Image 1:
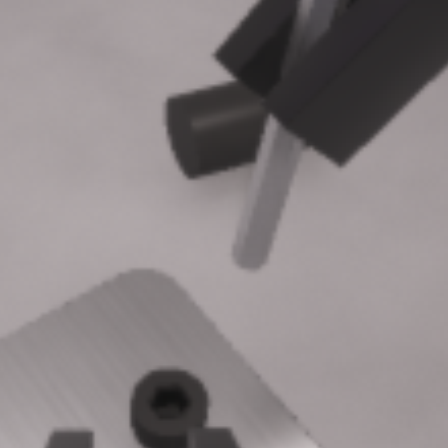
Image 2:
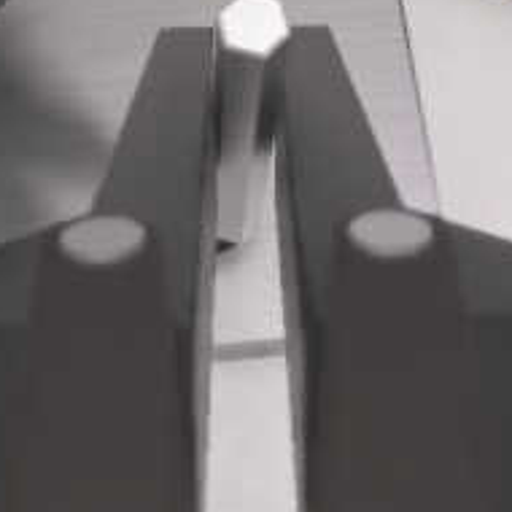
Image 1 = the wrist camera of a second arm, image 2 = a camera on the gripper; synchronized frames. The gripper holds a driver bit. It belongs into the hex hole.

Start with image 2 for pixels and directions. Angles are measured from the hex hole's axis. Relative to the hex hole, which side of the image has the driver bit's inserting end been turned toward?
Left
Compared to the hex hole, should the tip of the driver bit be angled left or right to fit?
Right.
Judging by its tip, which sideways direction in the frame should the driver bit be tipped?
Right
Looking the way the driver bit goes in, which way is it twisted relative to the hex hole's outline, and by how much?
Clockwise, 20°
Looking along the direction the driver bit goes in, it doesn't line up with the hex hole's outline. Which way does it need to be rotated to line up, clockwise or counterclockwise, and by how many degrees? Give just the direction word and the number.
counterclockwise 20
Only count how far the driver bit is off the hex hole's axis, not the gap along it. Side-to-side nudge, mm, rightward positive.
-3.2 mm
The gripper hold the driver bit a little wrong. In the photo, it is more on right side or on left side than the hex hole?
Right side
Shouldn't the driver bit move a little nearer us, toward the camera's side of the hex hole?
No
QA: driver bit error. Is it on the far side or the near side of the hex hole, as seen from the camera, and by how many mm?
Near side, 16.7 mm
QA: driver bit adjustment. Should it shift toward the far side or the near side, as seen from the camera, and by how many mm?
Far side, 16.7 mm
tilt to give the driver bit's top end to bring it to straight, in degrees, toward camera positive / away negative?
-9°
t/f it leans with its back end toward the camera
true
